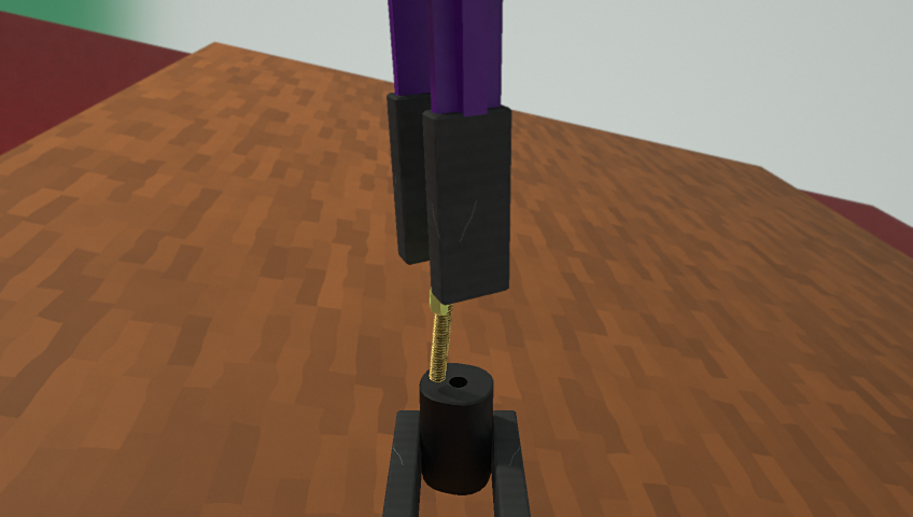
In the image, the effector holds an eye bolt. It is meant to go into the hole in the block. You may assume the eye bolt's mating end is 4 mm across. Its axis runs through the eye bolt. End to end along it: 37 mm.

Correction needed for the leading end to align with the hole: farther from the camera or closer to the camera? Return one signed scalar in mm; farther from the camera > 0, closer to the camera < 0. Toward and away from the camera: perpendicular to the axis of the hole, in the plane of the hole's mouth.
2.0
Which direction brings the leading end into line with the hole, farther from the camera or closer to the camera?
farther
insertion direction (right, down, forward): [0.00, 0.91, 0.40]
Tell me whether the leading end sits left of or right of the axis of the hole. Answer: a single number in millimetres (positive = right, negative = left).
-5.1
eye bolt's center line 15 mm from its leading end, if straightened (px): (436, 323)
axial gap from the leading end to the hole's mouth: 2.8 mm
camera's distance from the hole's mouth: 14.9 cm
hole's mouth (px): (458, 382)
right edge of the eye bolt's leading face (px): (445, 378)
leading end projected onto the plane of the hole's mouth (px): (437, 387)
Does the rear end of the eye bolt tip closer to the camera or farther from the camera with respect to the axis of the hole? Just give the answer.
closer
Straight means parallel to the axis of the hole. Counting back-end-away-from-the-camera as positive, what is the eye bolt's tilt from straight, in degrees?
-4 degrees
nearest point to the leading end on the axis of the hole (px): (458, 372)
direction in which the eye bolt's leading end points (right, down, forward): [-0.09, 0.88, 0.47]
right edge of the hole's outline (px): (467, 382)
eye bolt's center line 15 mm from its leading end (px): (442, 326)
